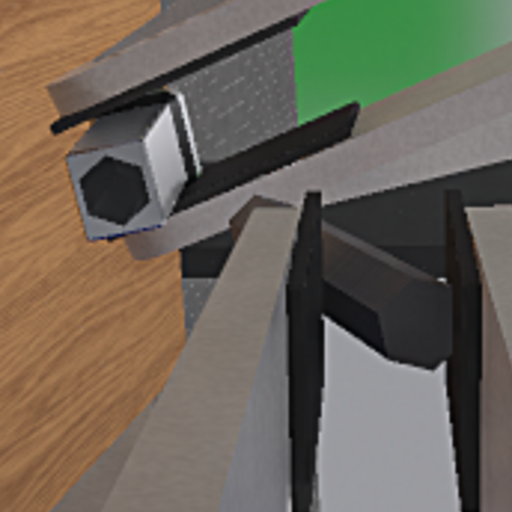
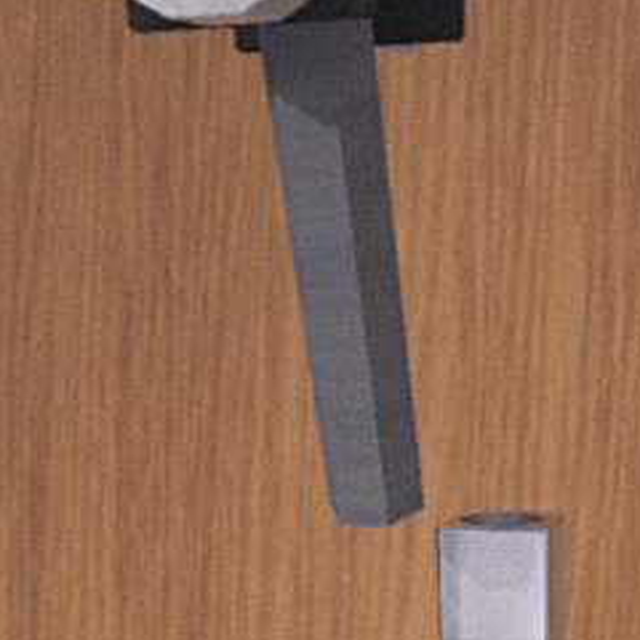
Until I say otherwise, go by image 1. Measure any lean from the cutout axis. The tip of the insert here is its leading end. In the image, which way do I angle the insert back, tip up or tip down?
Tip up

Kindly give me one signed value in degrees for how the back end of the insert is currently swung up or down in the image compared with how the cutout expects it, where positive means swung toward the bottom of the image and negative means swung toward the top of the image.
-4.8°

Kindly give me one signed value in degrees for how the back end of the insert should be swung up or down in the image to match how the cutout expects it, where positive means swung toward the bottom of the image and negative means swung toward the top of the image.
+4.8°

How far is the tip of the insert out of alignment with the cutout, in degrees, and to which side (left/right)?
18.0 degrees, left

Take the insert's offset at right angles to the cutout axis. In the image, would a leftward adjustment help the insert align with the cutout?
Yes

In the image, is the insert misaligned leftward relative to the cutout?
No

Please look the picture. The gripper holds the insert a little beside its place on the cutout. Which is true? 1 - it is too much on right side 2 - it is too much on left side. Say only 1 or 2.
1

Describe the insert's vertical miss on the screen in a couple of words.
Too far down

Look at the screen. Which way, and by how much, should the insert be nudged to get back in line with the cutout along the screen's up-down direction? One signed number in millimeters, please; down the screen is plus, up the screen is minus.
-4 mm

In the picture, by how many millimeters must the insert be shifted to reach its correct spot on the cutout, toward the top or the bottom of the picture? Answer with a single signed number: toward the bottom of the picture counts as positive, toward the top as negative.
-4 mm
